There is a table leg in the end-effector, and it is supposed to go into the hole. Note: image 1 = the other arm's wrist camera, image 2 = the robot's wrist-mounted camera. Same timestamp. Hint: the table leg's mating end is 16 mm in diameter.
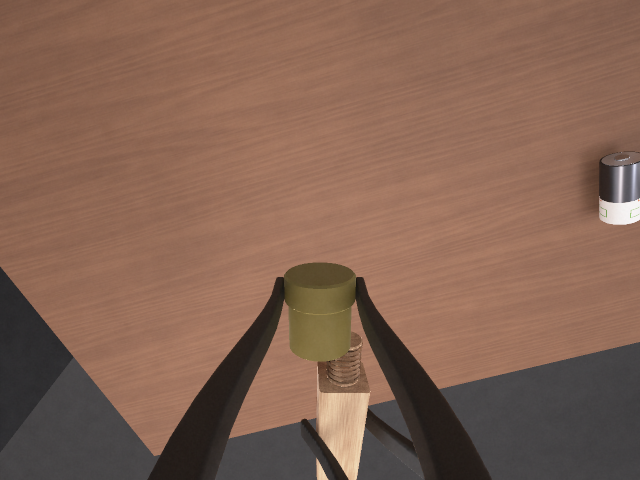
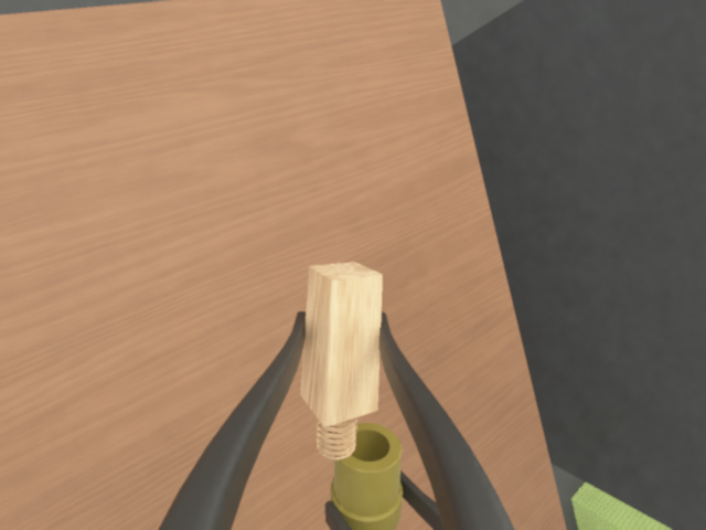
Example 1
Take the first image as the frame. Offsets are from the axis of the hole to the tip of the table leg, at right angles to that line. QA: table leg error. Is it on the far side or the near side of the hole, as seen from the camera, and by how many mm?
Far side, 6.1 mm

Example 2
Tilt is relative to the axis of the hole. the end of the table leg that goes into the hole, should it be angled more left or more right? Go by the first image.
left

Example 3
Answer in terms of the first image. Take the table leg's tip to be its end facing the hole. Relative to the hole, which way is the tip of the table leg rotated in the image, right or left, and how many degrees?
Right, 3 degrees

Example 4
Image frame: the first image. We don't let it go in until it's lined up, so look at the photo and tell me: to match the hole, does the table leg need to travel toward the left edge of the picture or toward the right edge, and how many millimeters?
Toward the left edge, 11.4 mm

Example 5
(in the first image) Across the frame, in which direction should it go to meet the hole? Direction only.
left
